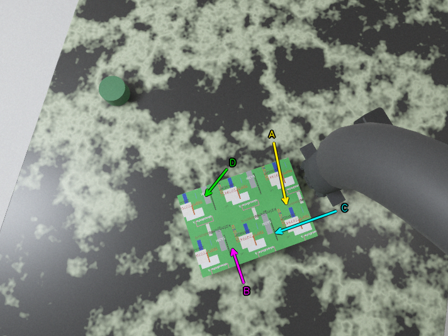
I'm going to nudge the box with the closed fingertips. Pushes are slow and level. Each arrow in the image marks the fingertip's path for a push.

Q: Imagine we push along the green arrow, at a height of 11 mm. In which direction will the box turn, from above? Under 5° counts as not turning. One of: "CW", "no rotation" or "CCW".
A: CCW
